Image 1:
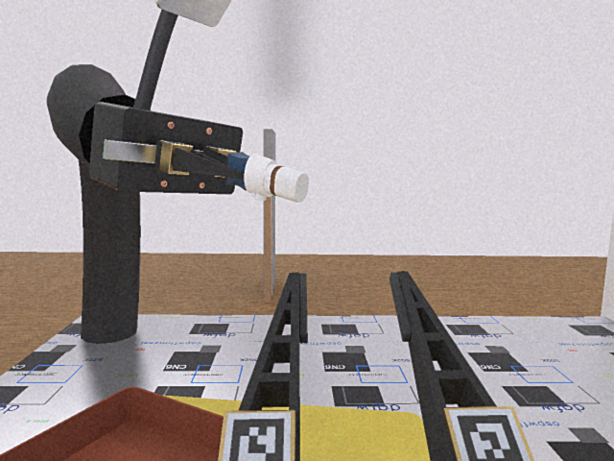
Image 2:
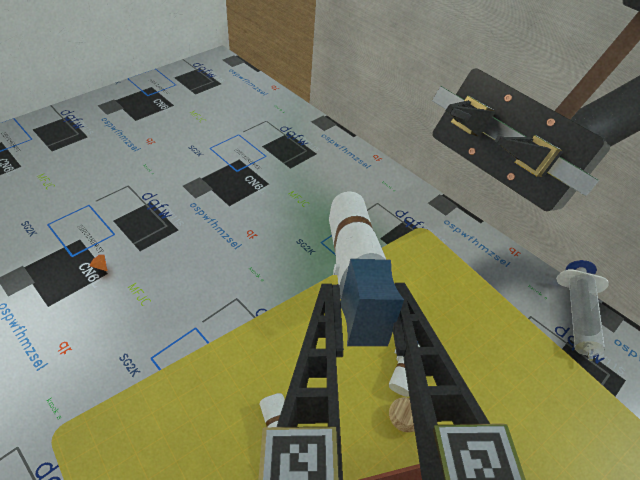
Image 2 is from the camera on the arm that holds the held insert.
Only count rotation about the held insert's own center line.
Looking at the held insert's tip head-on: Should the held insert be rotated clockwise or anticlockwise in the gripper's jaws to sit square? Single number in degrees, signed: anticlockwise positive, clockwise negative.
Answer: -7.8

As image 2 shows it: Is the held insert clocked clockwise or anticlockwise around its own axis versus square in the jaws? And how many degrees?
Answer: Clockwise, 7.8°

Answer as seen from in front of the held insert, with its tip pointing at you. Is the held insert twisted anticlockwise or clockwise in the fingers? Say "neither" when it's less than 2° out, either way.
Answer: Anticlockwise

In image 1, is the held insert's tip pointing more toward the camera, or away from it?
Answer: Toward
